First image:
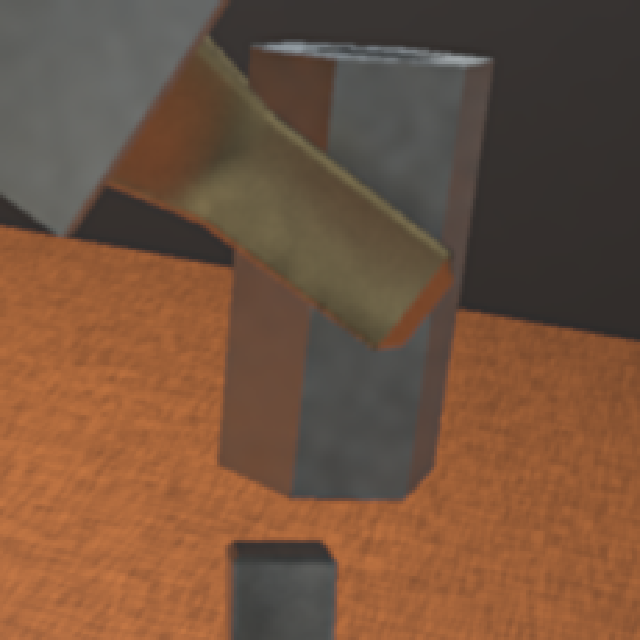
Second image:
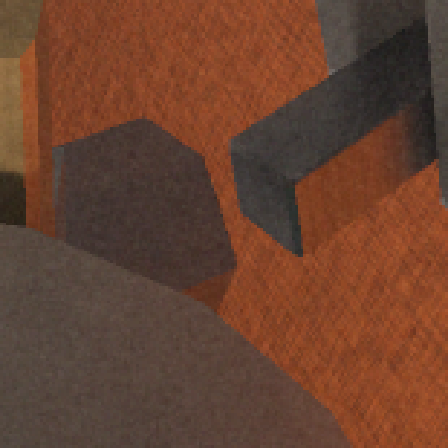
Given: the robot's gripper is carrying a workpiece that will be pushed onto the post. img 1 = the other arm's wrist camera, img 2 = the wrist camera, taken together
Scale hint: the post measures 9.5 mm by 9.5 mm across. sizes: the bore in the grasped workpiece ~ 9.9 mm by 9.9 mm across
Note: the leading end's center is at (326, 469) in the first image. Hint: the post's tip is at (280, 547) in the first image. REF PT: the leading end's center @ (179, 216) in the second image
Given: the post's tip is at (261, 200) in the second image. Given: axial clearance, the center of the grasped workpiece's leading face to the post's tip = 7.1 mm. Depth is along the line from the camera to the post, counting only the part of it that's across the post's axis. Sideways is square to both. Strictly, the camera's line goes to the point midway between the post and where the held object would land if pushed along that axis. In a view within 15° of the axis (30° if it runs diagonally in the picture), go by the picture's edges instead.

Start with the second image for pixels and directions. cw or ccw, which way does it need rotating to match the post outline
ccw
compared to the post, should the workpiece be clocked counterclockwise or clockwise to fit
counterclockwise
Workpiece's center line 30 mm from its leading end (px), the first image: (366, 117)
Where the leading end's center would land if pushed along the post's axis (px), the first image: (323, 547)
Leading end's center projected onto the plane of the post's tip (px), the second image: (235, 180)
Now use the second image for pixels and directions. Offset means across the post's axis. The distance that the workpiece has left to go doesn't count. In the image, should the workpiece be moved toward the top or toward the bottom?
Bottom
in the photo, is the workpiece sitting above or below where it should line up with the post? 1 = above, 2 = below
1
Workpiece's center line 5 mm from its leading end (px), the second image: (135, 234)
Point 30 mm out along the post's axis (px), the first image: (288, 203)
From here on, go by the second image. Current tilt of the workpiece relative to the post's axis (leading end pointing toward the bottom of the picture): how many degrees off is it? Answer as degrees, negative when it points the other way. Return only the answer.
10
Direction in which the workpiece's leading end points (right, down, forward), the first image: [-0.06, 0.90, 0.43]
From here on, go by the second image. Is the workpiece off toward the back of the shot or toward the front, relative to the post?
Toward the back
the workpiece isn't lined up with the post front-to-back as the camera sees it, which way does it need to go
forward, toward the camera
